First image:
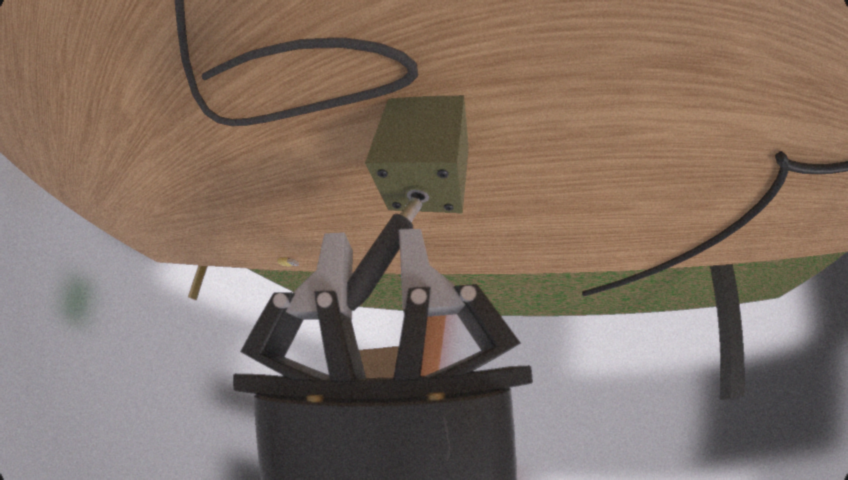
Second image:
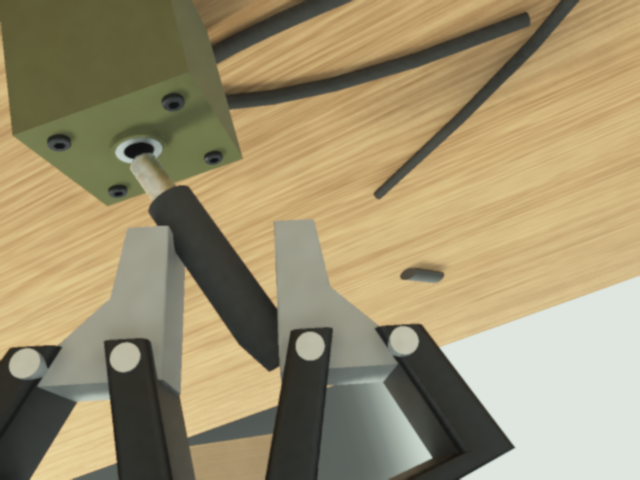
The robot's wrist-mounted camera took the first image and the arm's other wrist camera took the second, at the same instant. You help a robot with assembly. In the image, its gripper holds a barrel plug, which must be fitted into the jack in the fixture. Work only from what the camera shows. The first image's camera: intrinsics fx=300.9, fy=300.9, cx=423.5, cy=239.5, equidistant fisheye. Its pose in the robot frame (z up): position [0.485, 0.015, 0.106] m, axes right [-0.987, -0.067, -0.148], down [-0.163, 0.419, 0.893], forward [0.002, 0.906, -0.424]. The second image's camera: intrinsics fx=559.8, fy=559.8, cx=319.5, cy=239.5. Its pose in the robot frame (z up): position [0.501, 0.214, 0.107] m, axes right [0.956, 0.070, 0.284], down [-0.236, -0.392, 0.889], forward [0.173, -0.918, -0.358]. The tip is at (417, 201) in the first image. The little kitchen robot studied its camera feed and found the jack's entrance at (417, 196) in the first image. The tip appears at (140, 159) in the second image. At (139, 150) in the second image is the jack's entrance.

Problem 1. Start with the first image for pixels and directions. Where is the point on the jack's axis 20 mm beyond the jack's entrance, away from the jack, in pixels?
(409, 241)
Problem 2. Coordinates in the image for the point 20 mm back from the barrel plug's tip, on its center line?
(390, 240)
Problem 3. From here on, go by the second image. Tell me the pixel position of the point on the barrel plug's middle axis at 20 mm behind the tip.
(194, 236)
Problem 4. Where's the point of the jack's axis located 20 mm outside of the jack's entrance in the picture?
(157, 239)
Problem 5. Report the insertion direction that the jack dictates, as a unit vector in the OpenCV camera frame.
[-0.28, -0.89, 0.36]
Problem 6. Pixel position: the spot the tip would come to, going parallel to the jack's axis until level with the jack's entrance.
(138, 150)
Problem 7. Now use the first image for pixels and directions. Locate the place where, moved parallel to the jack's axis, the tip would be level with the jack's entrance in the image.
(418, 196)
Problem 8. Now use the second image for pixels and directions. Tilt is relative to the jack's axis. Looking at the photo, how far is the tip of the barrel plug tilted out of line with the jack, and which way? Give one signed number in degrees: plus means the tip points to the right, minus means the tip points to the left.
-20°
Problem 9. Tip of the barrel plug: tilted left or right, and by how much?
Left by 20°
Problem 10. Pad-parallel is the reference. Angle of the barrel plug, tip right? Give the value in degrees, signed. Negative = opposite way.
-33
